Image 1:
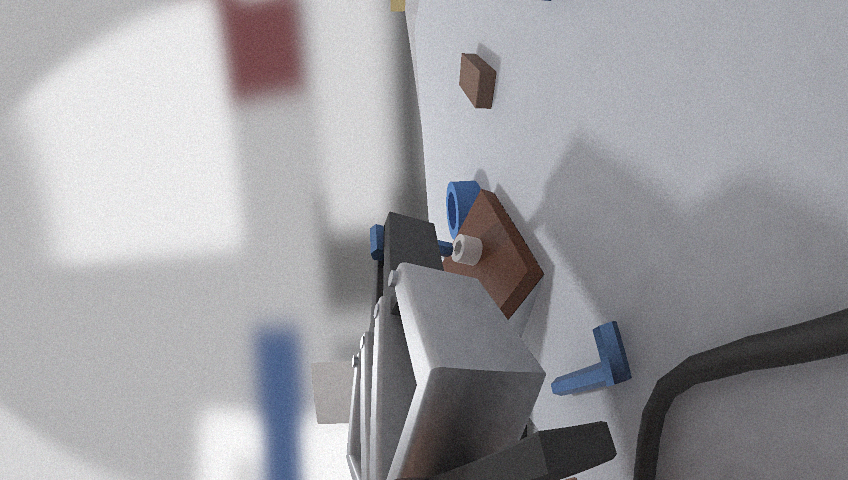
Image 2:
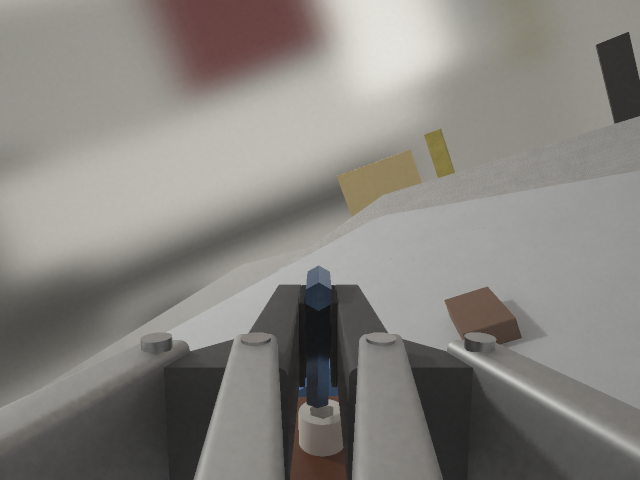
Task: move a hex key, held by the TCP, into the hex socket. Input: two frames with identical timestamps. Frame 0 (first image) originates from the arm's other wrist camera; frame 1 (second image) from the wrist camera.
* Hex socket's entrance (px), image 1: [457, 247]
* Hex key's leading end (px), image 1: [450, 250]
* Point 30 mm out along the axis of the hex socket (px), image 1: [397, 233]
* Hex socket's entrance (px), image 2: [322, 411]
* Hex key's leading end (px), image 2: [317, 402]
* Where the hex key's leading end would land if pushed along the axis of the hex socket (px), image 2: [317, 413]
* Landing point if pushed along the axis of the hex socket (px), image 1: [457, 251]
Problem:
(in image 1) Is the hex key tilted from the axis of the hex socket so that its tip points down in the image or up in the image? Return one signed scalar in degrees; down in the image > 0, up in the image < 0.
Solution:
-1
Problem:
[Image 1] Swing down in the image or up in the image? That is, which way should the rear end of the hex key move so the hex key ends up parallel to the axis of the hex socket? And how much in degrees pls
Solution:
Up, 1 deg
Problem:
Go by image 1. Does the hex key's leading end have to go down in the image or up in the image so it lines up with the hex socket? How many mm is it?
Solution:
Up, 1.9 mm
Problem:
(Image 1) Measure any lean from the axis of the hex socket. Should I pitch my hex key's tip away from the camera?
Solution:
No.
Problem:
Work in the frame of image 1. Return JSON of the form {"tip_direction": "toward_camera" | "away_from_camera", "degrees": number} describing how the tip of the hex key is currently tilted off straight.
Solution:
{"tip_direction": "away_from_camera", "degrees": 2}
